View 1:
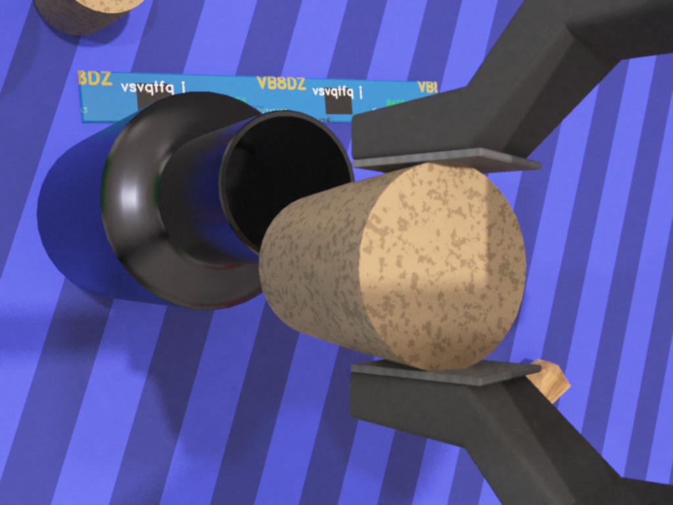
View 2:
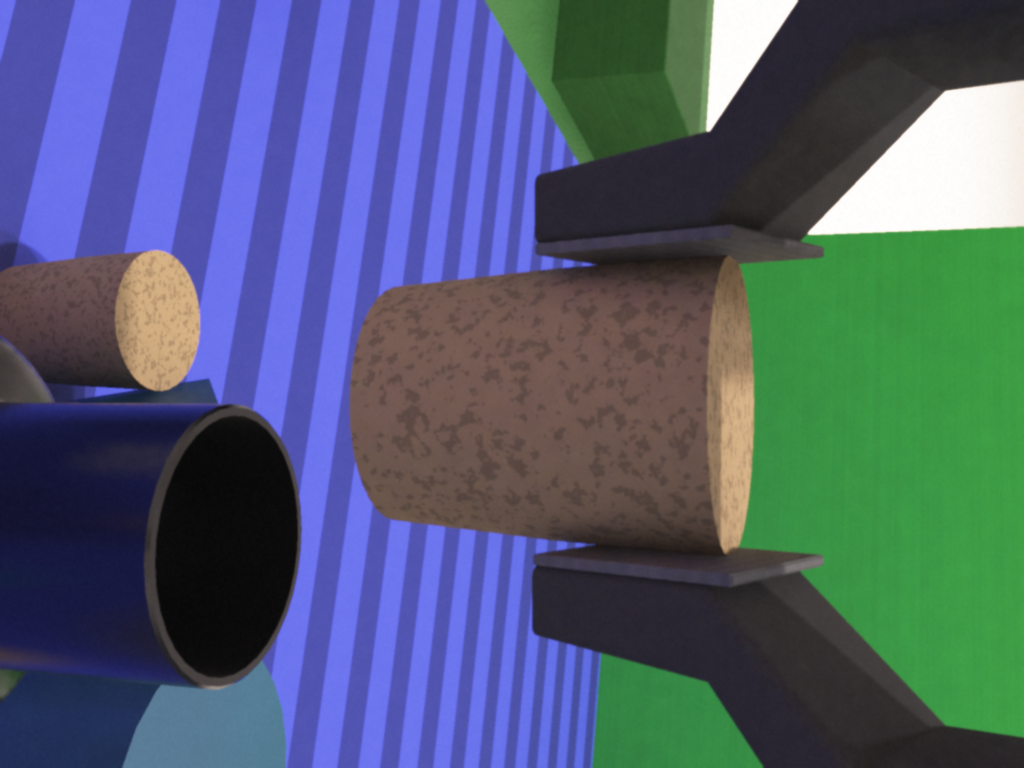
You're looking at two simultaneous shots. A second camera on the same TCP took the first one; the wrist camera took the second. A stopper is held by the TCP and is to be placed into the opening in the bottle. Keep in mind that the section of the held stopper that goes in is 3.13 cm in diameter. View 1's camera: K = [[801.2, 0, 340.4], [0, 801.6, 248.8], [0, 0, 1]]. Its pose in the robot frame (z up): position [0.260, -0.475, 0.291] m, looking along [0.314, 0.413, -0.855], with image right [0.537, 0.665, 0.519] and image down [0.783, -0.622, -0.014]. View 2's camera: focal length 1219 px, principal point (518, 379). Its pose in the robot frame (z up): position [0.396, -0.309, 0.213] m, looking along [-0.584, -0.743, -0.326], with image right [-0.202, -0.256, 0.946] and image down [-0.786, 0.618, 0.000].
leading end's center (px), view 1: (322, 265)
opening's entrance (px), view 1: (291, 186)
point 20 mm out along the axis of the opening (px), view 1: (337, 178)
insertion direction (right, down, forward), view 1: [-0.52, 0.01, 0.85]
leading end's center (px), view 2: (402, 403)
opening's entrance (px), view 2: (233, 545)
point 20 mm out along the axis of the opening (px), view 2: (381, 552)
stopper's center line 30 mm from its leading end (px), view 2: (646, 404)
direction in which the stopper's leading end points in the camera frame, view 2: [-0.95, 0.00, 0.32]
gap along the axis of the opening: 20.8 mm
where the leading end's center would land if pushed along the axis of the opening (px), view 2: (251, 402)
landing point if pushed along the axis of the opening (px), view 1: (276, 265)
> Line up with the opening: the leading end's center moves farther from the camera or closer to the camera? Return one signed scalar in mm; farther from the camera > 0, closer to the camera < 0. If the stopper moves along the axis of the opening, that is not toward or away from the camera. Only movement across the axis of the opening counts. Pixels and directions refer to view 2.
-2.5
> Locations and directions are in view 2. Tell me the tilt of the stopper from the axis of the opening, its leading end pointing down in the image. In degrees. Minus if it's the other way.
0
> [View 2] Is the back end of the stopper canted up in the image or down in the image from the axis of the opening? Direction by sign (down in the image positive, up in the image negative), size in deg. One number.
0
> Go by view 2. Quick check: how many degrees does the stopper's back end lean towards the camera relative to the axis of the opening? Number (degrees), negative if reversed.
0
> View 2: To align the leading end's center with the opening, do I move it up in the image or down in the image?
down
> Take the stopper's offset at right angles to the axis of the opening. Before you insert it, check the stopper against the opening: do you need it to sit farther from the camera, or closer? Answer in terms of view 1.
Farther
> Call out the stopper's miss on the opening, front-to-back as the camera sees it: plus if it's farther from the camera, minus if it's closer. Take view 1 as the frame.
-5.5 mm
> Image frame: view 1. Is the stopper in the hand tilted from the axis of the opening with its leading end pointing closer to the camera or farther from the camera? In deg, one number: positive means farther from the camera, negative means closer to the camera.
0
